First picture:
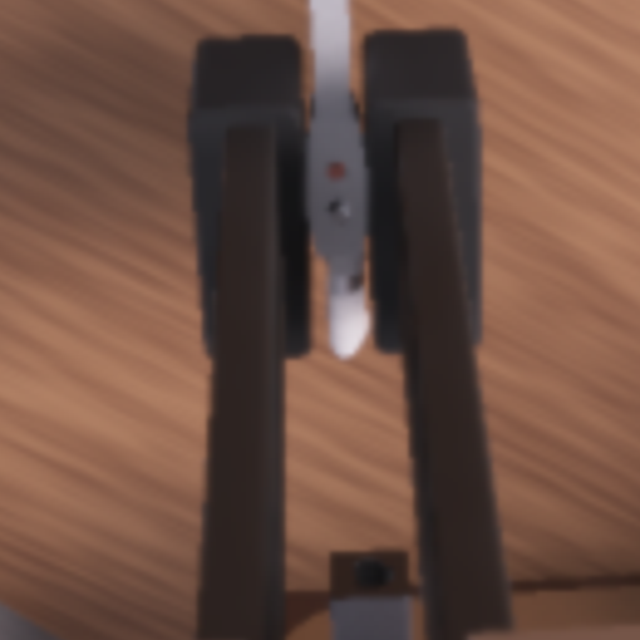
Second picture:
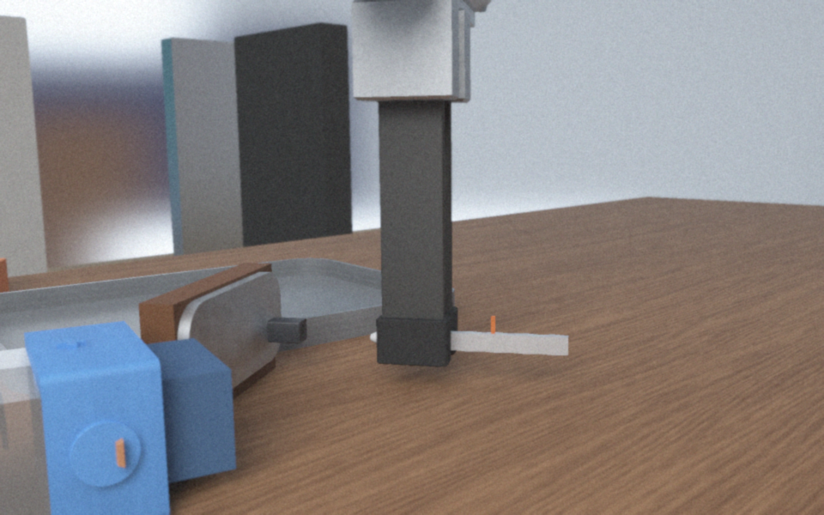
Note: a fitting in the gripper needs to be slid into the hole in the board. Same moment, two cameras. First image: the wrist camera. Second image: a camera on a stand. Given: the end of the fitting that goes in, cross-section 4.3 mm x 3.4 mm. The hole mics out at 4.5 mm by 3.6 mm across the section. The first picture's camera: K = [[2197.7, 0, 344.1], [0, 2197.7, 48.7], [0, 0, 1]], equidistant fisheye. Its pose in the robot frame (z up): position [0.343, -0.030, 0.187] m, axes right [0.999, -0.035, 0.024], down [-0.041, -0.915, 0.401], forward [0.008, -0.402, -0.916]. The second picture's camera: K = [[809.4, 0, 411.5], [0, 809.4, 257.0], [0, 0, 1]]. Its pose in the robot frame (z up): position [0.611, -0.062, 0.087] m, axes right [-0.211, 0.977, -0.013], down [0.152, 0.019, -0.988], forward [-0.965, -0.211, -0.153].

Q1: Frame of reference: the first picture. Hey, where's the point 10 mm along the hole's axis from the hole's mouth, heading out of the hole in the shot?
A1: (366, 489)
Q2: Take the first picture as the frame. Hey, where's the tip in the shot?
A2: (343, 349)
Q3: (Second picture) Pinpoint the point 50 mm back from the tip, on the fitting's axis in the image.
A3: (514, 343)
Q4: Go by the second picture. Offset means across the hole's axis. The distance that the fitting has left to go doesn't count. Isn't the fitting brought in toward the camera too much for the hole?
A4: No
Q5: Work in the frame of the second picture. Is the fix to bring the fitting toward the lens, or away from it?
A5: Toward the lens, 2 mm.
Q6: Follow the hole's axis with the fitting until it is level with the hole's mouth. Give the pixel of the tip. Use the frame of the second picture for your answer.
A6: (304, 334)
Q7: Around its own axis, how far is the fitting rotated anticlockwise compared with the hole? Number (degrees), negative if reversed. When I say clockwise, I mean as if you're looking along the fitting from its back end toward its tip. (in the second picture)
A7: 0
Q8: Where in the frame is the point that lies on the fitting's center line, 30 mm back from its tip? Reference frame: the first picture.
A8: (331, 48)
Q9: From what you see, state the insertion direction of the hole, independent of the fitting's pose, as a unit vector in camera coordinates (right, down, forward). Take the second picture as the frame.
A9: [-0.98, -0.02, 0.21]
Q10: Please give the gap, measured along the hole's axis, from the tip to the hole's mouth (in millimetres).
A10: 25 mm
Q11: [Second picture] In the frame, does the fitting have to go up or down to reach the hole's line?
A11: It has to go up in the frame.
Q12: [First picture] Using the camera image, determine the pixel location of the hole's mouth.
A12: (369, 574)
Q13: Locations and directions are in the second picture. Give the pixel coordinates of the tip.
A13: (371, 337)
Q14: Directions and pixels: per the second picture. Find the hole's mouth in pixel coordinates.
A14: (303, 330)
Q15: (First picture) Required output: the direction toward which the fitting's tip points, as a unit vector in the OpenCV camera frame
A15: [0.03, 0.91, 0.40]
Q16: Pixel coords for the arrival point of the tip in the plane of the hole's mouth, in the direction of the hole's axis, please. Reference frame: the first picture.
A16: (352, 563)
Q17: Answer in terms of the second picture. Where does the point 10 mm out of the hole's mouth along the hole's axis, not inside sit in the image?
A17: (330, 331)
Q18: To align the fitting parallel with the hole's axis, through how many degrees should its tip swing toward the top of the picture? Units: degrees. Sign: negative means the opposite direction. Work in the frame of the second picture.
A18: 0
